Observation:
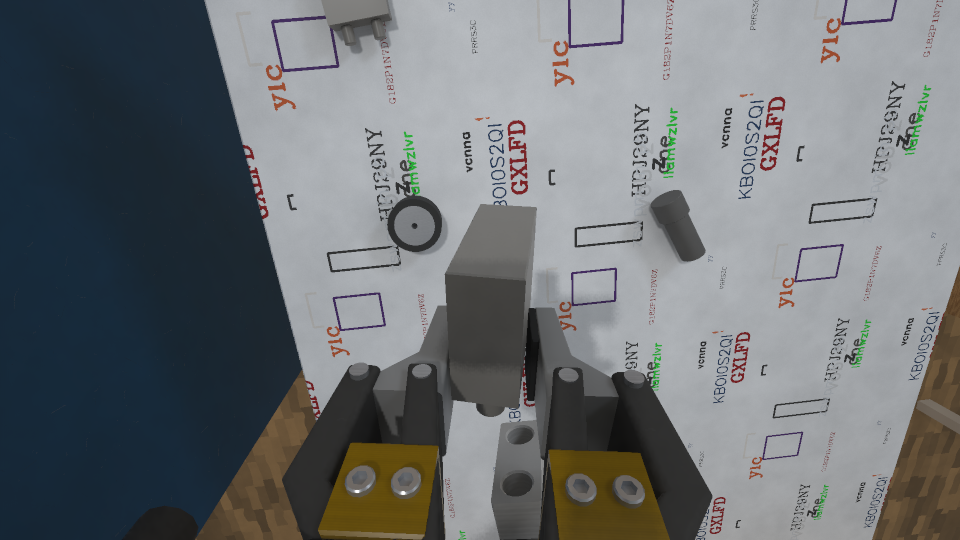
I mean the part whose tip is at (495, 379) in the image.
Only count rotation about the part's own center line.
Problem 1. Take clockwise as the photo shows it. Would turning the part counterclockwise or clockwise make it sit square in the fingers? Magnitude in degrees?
7° counterclockwise
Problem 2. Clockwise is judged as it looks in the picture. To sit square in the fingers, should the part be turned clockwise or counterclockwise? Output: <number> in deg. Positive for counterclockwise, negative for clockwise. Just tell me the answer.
+7
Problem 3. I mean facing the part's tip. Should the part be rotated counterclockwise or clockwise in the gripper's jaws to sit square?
clockwise
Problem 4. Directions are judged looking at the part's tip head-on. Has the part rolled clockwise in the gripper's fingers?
no
